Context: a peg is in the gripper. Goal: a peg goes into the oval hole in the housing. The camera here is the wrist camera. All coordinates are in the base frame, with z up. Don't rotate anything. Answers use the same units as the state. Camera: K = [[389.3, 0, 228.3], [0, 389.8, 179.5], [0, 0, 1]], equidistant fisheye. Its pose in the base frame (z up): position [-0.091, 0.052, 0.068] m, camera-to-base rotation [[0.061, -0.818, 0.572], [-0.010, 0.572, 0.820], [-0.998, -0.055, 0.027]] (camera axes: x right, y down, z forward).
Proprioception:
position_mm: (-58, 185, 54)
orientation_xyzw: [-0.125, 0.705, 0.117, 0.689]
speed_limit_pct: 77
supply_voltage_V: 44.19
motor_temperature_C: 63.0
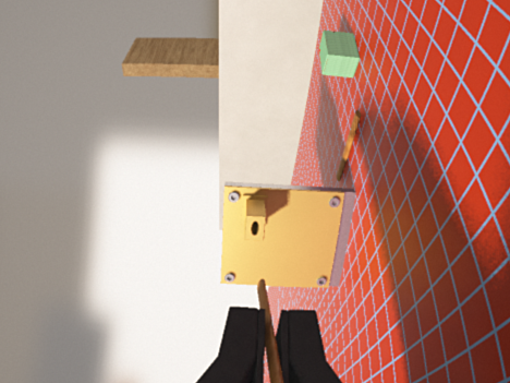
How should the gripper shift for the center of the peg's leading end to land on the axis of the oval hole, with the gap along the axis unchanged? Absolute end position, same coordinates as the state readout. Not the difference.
(-57, 184, 56)
